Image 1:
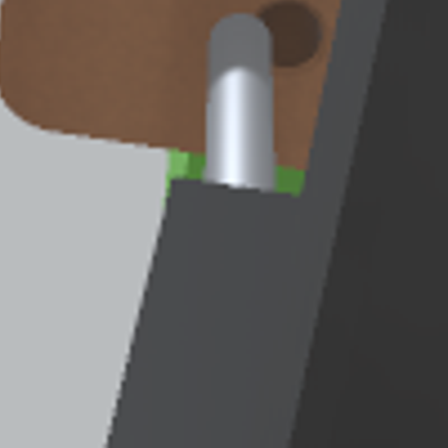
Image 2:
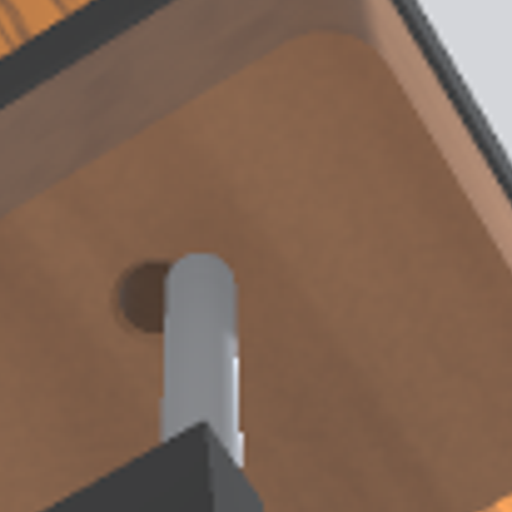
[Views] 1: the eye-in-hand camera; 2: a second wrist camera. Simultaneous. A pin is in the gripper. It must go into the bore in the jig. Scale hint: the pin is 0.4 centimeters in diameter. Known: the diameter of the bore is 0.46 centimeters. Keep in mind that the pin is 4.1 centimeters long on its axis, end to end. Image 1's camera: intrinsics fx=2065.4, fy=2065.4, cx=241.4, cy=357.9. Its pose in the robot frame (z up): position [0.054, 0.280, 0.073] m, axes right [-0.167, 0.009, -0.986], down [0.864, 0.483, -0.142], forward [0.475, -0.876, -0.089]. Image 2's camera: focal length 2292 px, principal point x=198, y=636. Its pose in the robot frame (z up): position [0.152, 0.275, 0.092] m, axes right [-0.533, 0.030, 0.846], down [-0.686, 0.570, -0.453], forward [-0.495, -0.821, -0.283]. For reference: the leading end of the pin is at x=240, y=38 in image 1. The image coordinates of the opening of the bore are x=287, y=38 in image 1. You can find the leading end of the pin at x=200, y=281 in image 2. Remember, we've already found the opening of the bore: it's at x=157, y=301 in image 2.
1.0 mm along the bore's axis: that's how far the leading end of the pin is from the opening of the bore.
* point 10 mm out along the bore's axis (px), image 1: x=290, y=102
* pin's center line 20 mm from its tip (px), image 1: x=239, y=178
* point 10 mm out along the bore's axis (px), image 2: x=154, y=374
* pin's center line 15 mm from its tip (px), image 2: x=200, y=393
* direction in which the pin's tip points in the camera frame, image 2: [0.00, -0.53, 0.85]
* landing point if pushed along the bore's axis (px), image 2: x=200, y=274
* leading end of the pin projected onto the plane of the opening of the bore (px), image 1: x=240, y=32

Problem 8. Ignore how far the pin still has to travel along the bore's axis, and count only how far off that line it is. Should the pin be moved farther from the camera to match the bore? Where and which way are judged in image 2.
Yes

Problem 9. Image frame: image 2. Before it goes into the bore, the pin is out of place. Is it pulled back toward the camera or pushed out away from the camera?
Pulled back

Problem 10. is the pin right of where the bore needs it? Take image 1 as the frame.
no
